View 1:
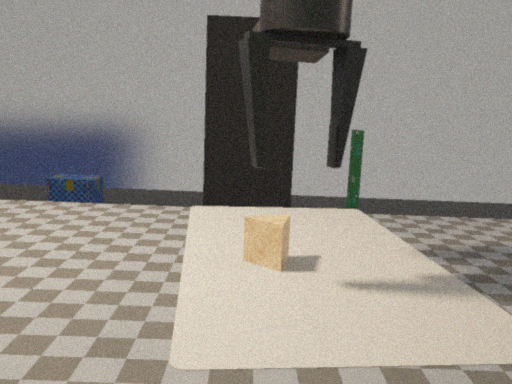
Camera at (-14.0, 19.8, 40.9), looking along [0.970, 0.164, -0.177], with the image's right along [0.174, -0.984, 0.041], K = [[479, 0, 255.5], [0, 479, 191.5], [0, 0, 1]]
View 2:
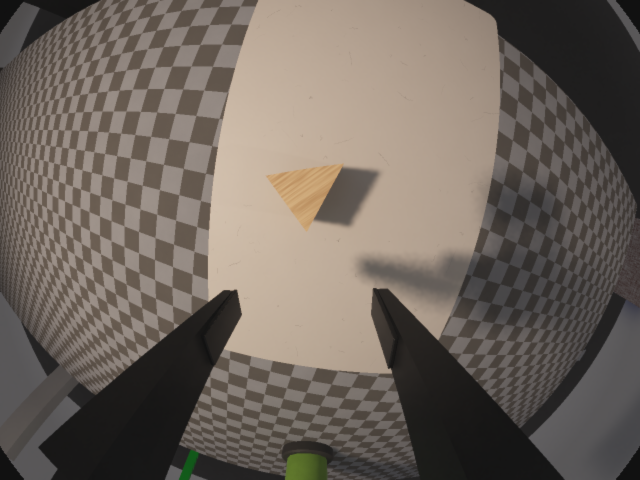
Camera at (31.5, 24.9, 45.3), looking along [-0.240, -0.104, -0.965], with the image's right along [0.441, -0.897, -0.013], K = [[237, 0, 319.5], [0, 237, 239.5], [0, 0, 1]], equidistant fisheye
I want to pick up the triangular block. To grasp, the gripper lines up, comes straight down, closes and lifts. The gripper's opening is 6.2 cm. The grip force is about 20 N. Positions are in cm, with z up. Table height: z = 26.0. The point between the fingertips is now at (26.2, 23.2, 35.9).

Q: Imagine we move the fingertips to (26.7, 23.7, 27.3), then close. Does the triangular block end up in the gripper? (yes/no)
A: no

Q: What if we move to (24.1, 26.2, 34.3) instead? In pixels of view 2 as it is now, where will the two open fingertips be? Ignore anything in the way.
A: (193, 291) and (296, 294)

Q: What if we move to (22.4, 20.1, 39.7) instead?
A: (259, 427) and (396, 424)

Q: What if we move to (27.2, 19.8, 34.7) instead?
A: (313, 301) and (427, 295)

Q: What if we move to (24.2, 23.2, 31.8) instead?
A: (250, 294) and (344, 293)

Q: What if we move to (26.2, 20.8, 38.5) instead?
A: (276, 358) and (429, 350)

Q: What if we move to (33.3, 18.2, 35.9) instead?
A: (409, 215) and (513, 216)

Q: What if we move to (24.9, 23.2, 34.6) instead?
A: (240, 308) and (354, 308)

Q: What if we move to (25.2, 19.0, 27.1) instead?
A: (315, 278) and (387, 276)
